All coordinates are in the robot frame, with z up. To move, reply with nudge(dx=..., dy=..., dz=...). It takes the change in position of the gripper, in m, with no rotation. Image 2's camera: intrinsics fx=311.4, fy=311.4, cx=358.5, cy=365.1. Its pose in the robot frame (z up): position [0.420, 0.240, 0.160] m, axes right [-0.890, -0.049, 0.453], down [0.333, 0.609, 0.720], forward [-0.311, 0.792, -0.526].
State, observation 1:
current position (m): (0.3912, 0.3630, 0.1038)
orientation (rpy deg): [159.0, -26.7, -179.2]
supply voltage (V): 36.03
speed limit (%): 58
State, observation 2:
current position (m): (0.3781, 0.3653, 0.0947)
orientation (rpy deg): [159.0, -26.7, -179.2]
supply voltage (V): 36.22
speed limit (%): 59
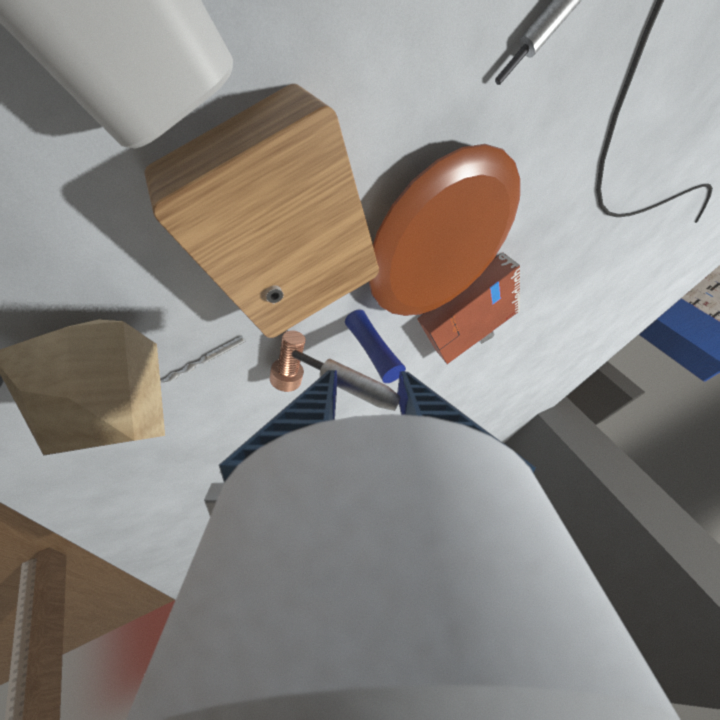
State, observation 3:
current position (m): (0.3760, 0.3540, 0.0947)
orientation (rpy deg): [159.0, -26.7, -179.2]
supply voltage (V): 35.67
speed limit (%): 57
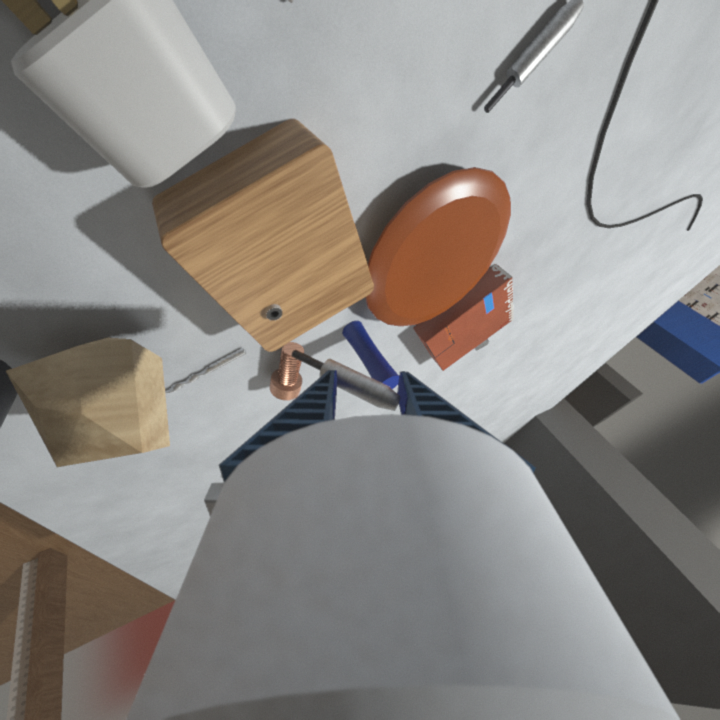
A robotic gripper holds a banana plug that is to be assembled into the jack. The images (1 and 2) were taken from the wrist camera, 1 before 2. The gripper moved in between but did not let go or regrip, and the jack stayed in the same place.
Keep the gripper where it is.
nudge(dx=0.0000, dy=0.0000, dz=0.0000)
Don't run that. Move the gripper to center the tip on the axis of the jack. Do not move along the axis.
nudge(dx=-0.0001, dy=-0.0001, dz=0.0000)
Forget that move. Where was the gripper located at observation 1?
(0.3912, 0.3630, 0.1038)
